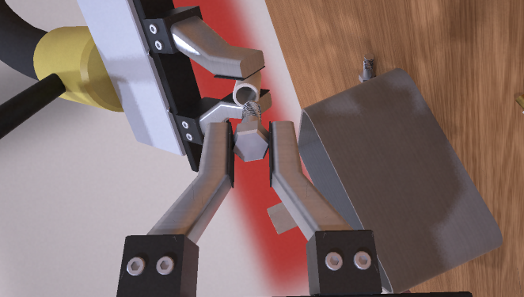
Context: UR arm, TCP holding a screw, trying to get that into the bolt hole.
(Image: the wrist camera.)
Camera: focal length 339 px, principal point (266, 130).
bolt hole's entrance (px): (246, 96)
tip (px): (251, 108)
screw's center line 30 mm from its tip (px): (250, 146)
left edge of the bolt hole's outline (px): (235, 94)
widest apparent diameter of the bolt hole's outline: 21 px
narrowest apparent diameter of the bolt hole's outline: 19 px
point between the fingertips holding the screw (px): (250, 132)
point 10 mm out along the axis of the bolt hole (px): (244, 105)
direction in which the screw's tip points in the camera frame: [-0.02, -0.50, 0.87]
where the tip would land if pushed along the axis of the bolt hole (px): (253, 99)
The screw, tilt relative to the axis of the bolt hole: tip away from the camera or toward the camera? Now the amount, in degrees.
away, 1°
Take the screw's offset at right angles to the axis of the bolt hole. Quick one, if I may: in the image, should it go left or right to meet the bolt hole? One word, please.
left
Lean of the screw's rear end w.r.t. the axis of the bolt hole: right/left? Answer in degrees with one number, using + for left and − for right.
-3
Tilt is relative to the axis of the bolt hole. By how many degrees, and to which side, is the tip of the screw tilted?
3° to the left
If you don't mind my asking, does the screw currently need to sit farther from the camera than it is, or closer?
closer
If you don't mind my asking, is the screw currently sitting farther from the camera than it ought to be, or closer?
farther
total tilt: 3°
